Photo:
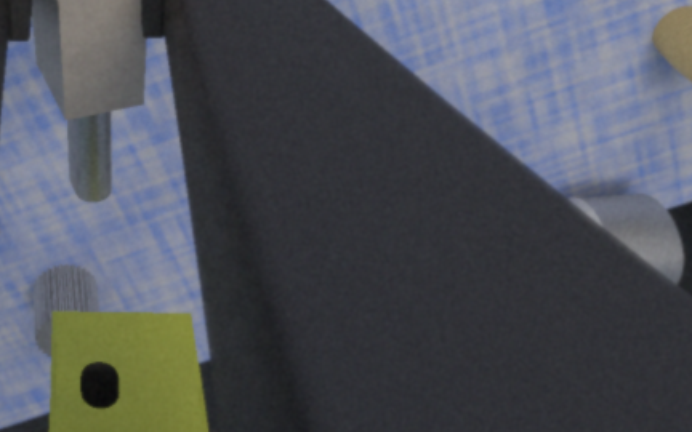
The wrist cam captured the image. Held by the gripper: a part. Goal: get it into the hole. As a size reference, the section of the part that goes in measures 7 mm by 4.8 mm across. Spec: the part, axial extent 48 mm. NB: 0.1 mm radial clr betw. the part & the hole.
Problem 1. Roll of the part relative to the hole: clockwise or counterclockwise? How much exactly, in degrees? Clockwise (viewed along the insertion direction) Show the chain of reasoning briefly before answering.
Across its tip, its midline runs from [72, 189] to [108, 181]
Matched to the hole, that would run from [71, 185] to [109, 184]
So it's rolled about 17° counterclockwise
=> 17° counterclockwise

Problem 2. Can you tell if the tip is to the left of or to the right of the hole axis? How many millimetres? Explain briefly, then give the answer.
Tip at [90, 185], hole at [99, 384]
Gap along the axis ≈ 23.8 mm
Pushed straight in, it lands at [87, 323]
Its miss has a component of 14.0 px left
Scale that way ≈ 7.55 px/mm
Offset = 14.0 / 7.55 = 1.9 mm
=> 1.9 mm left

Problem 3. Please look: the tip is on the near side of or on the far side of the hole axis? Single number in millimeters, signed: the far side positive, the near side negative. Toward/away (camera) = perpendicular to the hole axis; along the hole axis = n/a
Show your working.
Tip at [90, 185], hole at [99, 384]
Gap along the axis ≈ 23.8 mm
Pushed straight in, it lands at [87, 323]
Its miss has a component of 60.5 px to the far side
Scale that way ≈ 6.07 px/mm
Offset = 60.5 / 6.07 = 10.0 mm
=> 10.0

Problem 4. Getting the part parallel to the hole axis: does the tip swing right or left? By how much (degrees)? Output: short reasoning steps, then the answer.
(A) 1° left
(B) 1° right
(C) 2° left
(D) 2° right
Tip at [90, 185]
20 mm back along its center line: [87, 49]
If it were straight, that would be at [93, 49]
The difference has a component of 6.2 px left
At about 8.51 px/mm, that's 6.2 / 8.51 = 0.7 mm
Its rear end leans asin(0.7 / 20) = 2° that way, so its tip points right
=> C

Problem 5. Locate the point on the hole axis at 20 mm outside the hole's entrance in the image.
[103, 265]

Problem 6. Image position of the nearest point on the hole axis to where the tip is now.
[104, 240]

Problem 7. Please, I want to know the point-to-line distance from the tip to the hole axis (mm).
10.2
